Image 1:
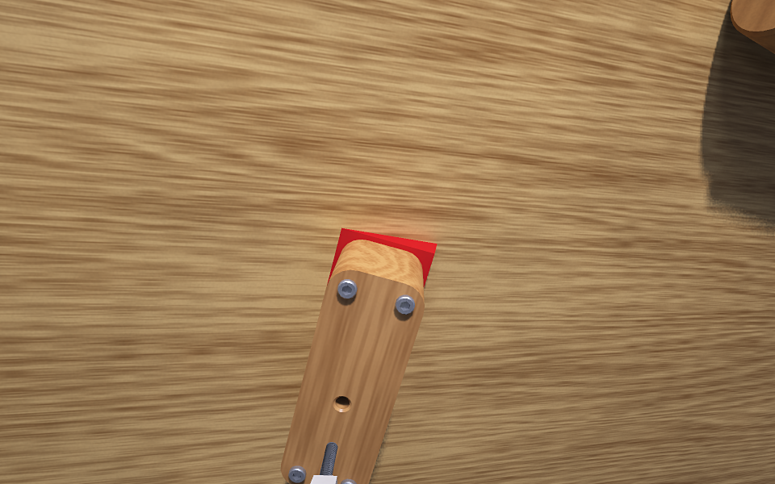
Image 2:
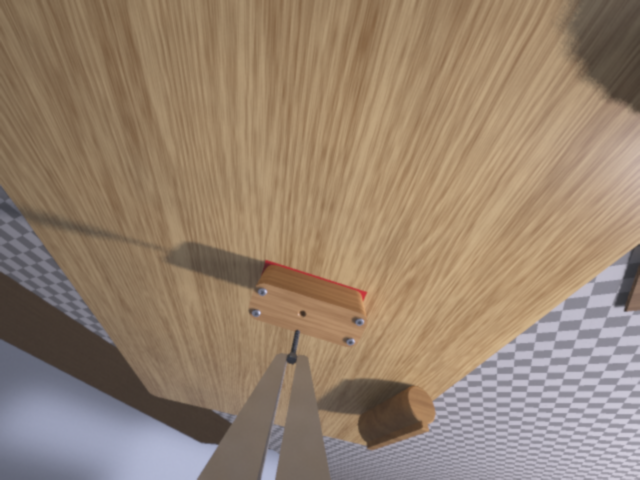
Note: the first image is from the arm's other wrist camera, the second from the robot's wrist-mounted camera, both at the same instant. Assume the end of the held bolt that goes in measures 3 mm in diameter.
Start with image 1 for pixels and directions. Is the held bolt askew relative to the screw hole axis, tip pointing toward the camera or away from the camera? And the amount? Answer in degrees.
1 deg toward
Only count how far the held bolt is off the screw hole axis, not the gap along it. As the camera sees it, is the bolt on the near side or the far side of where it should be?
the far side
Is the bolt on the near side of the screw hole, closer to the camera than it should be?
No
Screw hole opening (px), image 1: (342, 404)
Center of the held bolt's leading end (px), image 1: (332, 446)
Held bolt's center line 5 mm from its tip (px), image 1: (329, 460)
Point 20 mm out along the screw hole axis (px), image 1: (331, 452)
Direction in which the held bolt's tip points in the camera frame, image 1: [0.05, -0.31, 0.95]
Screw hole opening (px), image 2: (302, 313)
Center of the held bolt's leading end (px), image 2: (297, 331)
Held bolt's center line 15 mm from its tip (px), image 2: (293, 352)
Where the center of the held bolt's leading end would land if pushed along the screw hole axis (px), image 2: (300, 313)
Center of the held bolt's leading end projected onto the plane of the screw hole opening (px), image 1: (341, 406)
